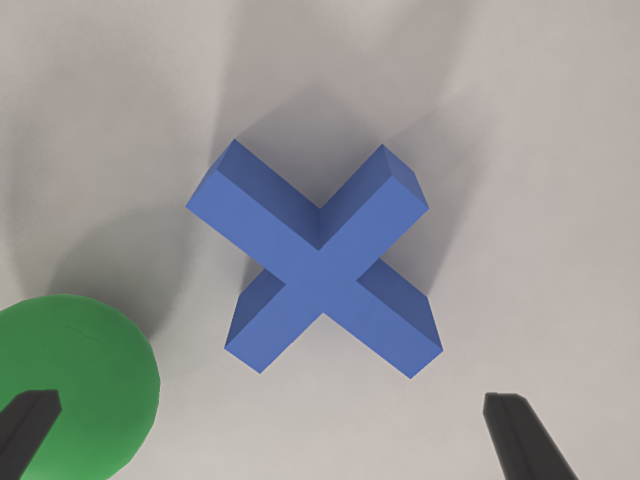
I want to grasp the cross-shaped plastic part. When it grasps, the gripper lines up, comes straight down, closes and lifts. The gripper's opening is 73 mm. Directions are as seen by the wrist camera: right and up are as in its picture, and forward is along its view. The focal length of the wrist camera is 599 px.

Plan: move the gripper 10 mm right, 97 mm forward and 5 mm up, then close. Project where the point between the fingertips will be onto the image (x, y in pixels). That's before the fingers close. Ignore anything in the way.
(324, 306)

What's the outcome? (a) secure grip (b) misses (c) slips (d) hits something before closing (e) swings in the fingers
a
